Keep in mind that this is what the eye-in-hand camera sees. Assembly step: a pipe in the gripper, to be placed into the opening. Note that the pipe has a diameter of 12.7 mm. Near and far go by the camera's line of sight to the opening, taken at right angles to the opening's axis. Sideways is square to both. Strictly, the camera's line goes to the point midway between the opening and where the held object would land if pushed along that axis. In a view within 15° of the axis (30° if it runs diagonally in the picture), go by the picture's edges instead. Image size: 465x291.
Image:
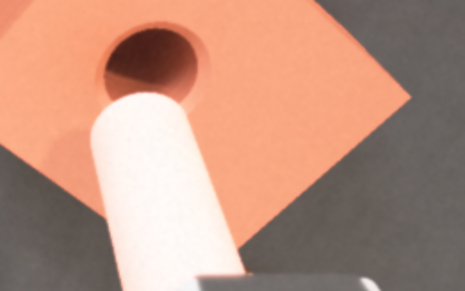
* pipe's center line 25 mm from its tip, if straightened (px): [179, 241]
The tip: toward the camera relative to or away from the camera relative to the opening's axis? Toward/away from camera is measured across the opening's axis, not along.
away
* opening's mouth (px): [152, 77]
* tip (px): [139, 135]
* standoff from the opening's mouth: 12.0 mm
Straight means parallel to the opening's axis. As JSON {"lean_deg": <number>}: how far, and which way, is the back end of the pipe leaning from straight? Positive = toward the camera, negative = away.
{"lean_deg": -6}
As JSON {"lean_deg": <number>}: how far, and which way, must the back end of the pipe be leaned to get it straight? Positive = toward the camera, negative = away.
{"lean_deg": 6}
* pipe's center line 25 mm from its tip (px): [176, 262]
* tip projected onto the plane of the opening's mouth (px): [124, 96]
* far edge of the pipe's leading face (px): [155, 171]
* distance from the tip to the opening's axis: 4.6 mm
